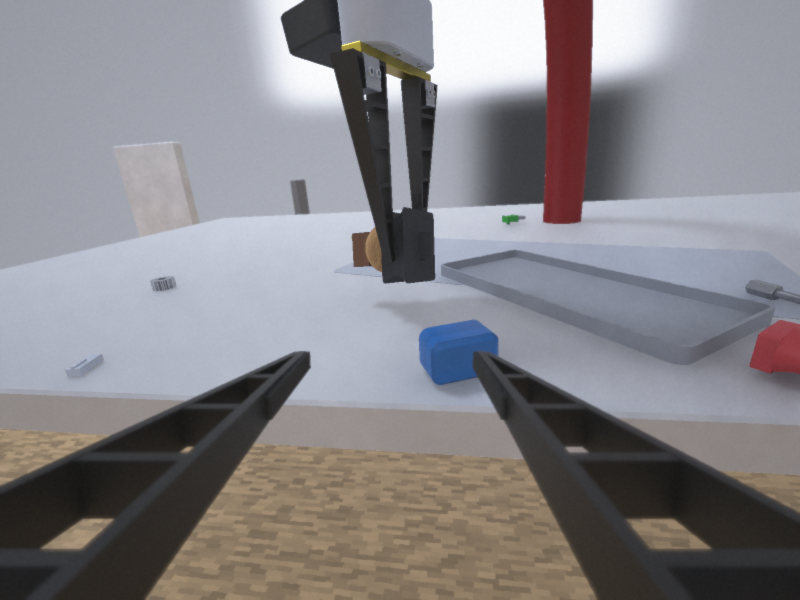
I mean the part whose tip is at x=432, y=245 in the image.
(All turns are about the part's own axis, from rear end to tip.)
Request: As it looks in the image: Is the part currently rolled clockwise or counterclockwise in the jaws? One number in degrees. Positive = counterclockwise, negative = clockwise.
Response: -13
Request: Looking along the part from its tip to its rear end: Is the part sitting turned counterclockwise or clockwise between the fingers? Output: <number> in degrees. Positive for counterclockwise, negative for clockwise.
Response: -13
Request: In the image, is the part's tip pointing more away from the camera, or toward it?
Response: toward
